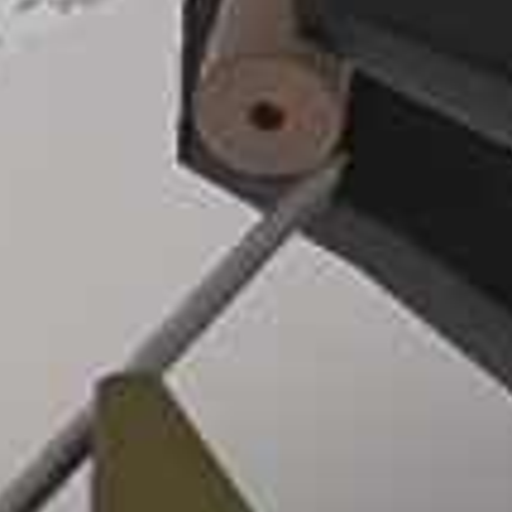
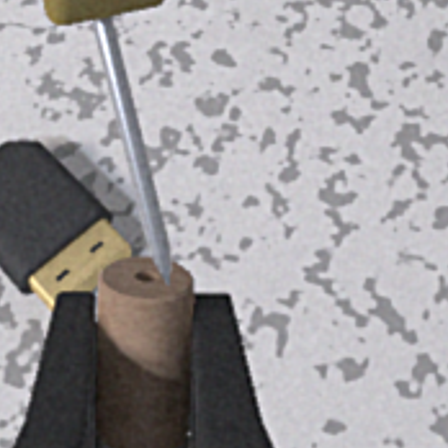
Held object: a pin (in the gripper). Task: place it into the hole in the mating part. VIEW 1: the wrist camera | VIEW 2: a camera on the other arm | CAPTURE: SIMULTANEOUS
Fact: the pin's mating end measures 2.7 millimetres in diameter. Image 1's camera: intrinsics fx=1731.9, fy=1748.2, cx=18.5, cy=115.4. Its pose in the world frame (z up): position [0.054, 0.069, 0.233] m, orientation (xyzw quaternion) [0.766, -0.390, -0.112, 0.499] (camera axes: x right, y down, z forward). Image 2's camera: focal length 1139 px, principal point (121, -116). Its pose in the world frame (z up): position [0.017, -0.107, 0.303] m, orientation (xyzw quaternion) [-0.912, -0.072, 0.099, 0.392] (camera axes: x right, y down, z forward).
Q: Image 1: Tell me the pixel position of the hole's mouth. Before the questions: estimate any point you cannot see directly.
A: (265, 117)
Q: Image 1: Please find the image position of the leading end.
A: (344, 154)
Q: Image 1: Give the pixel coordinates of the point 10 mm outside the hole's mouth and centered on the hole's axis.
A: (248, 192)
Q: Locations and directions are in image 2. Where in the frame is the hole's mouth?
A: (146, 276)
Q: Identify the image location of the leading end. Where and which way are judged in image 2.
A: (168, 284)
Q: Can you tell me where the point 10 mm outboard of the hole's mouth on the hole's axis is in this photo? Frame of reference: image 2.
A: (148, 200)
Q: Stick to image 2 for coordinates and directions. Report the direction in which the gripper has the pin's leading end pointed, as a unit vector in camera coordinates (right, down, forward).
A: [0.25, 0.95, -0.19]
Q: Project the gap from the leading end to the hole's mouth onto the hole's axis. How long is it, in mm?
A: 2.1 mm
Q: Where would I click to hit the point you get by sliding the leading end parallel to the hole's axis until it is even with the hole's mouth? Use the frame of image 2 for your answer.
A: (168, 301)
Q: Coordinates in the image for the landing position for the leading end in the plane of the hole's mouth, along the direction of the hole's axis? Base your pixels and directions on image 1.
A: (347, 139)
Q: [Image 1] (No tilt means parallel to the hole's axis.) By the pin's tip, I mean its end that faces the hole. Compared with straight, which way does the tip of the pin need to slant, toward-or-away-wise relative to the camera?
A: Away from the camera
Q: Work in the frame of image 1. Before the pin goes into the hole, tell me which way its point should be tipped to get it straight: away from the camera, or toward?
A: Away
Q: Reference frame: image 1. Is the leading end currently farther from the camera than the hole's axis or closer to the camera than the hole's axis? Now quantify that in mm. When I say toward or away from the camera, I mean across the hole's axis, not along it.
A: 0.5 mm farther
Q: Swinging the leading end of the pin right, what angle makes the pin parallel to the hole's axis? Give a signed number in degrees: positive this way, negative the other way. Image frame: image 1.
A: -23.4
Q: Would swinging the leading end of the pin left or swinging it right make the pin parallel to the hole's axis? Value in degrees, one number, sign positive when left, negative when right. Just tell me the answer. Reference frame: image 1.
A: 23.4
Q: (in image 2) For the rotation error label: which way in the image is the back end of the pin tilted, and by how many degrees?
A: Left, 16.4°
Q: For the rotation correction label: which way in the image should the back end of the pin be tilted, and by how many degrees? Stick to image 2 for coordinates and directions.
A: Right, 16.4°
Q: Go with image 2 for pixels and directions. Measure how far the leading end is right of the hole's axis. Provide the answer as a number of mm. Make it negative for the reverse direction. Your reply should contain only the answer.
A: 2.8
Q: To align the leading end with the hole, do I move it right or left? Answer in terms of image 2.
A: Left
